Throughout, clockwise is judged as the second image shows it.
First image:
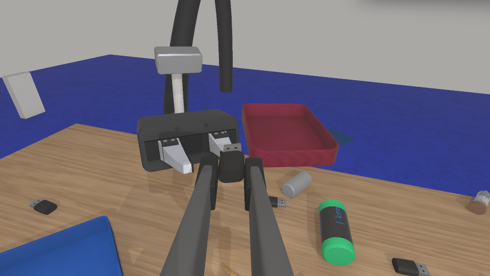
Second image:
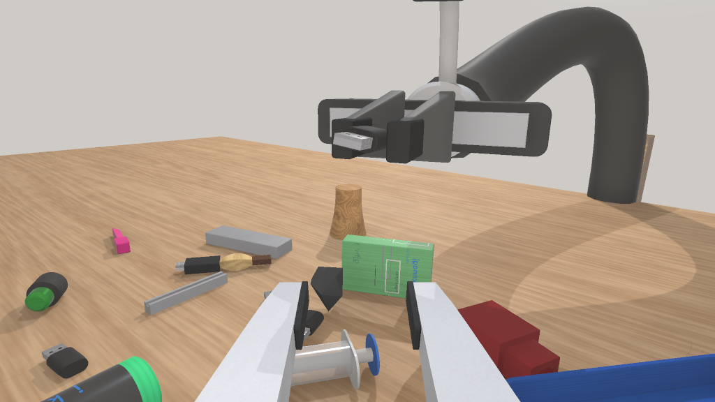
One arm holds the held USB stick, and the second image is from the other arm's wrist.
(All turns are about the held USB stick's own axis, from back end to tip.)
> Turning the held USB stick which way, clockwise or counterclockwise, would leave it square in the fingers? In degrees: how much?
Counterclockwise, 9°
